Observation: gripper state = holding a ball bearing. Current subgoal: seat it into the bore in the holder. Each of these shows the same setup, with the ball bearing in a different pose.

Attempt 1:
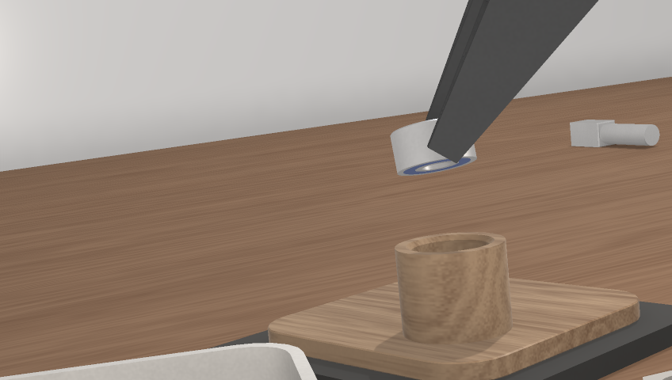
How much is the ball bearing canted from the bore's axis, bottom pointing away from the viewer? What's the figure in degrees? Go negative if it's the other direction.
-16
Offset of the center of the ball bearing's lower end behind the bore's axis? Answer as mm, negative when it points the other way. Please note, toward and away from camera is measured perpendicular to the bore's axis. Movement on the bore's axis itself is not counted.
-6.2
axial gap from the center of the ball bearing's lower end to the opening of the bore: 17.6 mm

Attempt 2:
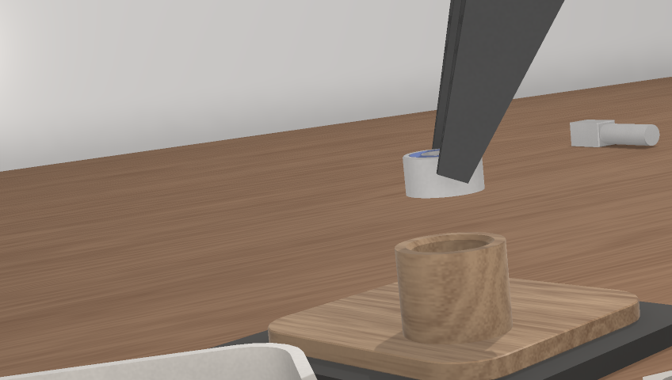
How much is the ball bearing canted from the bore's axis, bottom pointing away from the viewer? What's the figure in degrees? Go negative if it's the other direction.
0
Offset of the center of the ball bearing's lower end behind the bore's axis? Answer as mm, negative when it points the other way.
0.0
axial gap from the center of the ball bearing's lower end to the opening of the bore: 11.3 mm
